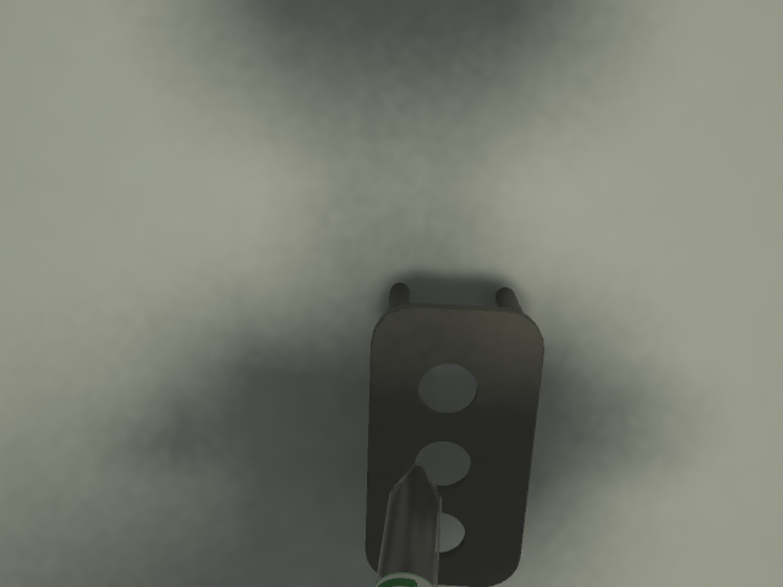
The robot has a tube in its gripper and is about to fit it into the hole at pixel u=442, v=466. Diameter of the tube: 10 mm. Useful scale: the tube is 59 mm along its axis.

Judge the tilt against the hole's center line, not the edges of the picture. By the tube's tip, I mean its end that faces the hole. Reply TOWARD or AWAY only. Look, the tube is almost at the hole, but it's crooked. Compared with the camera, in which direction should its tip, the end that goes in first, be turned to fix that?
AWAY
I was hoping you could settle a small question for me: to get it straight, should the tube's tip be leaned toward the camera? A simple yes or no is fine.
No
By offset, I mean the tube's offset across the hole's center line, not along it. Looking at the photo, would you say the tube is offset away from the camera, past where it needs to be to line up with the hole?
No
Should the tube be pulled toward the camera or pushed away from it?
pushed
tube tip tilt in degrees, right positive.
4
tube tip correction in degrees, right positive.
-4
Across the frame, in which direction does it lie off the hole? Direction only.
left
